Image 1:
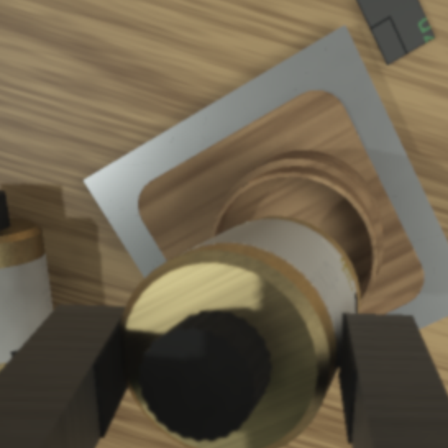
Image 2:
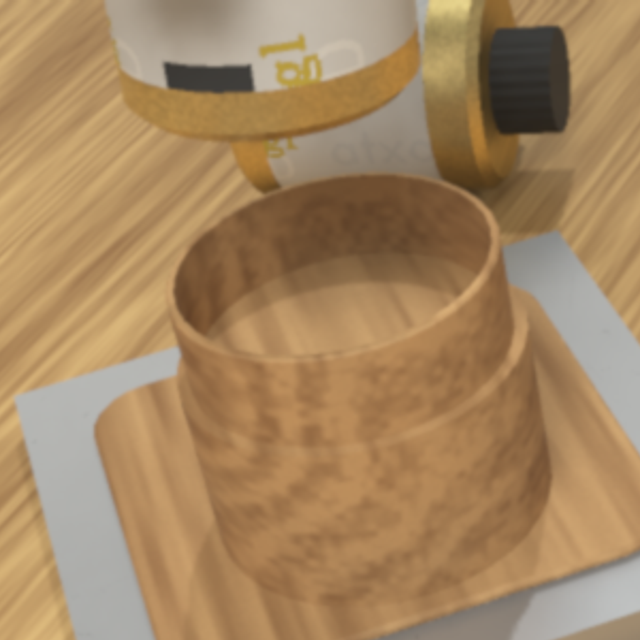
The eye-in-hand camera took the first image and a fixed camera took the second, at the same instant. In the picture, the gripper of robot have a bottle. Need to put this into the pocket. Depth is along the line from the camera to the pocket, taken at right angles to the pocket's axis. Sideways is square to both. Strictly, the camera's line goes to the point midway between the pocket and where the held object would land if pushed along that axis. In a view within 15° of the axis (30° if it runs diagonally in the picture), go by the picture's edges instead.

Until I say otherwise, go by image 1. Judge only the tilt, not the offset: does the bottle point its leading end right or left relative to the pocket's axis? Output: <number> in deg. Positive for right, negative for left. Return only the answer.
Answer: 7
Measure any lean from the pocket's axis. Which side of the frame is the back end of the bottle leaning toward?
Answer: Left
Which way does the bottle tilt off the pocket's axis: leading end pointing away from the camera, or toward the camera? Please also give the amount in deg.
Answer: 0°
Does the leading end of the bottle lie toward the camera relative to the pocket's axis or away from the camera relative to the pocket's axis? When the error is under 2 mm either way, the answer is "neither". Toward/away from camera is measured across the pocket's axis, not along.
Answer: Away
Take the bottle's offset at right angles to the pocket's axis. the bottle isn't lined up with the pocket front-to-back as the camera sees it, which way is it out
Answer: back, away from the camera
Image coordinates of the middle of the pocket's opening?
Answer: (292, 259)
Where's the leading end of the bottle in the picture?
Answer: (280, 296)
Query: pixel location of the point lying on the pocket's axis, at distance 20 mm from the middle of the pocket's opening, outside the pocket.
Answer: (284, 277)
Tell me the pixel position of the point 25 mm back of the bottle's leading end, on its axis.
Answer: (255, 323)
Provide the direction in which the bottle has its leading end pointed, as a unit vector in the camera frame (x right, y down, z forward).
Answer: [0.19, -0.31, 0.93]
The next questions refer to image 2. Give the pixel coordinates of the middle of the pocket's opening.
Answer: (331, 259)
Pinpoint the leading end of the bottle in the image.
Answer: (273, 86)
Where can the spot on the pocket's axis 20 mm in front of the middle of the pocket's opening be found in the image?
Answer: (304, 140)
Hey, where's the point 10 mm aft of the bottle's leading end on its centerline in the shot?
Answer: (263, 17)
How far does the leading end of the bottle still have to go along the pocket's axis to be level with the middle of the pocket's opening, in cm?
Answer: 2.88 cm
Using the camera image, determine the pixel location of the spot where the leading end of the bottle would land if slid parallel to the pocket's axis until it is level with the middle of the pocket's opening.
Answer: (314, 260)
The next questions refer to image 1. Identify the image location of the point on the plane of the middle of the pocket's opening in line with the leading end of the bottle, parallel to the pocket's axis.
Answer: (292, 268)
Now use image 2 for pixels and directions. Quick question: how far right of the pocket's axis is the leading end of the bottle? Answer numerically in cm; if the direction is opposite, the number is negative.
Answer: -0.25
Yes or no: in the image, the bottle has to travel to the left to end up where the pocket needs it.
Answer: No
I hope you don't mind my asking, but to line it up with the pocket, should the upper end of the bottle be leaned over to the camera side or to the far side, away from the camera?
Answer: Camera side
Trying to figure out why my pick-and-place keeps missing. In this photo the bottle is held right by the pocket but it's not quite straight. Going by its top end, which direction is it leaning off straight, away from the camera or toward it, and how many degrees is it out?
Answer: Away from the camera, 5°
